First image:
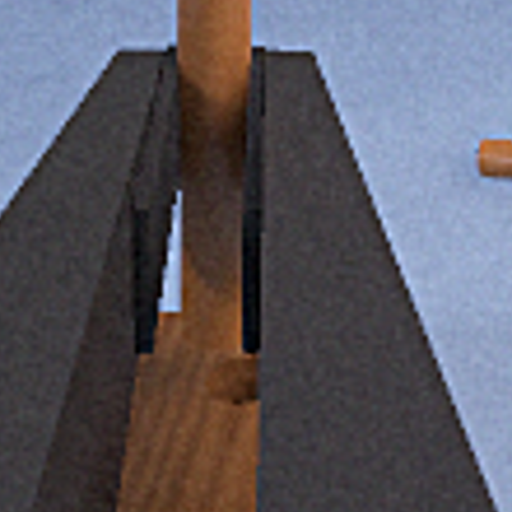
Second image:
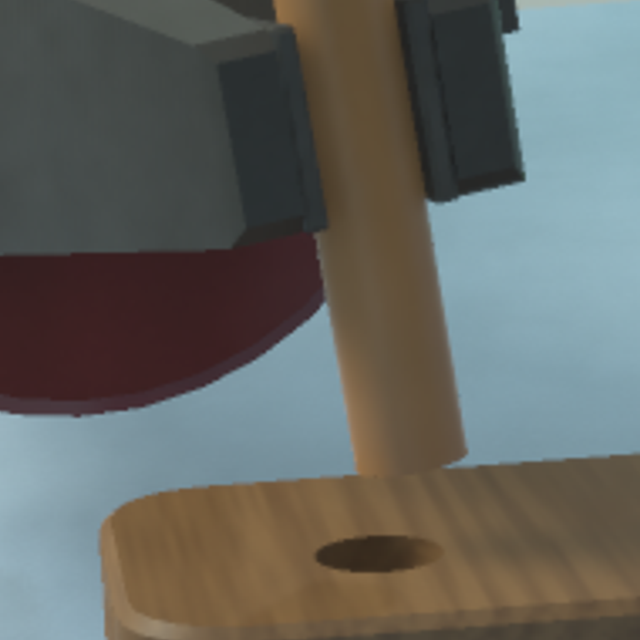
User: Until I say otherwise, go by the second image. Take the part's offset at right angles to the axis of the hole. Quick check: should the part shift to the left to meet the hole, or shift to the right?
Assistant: It should shift to the left.
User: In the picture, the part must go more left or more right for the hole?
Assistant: More left
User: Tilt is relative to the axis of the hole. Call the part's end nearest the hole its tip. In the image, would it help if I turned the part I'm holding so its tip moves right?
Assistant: No
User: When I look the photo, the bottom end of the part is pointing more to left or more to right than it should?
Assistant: right
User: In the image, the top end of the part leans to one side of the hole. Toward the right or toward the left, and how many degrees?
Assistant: Toward the left, 8°
